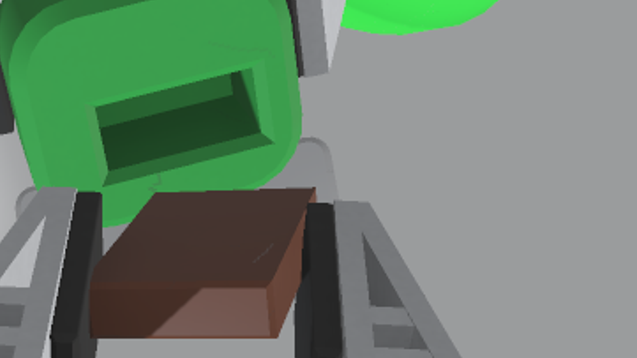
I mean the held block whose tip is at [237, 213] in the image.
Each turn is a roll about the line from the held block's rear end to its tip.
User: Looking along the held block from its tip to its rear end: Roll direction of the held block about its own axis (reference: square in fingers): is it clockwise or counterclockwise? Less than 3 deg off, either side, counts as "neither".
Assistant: Clockwise
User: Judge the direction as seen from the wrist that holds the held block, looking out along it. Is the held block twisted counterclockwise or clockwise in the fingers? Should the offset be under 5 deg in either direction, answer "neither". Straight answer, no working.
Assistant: Counterclockwise
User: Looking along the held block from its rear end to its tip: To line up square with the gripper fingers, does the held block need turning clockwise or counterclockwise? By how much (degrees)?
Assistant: 9 deg clockwise
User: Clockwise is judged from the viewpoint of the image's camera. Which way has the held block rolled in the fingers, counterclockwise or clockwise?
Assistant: Counterclockwise
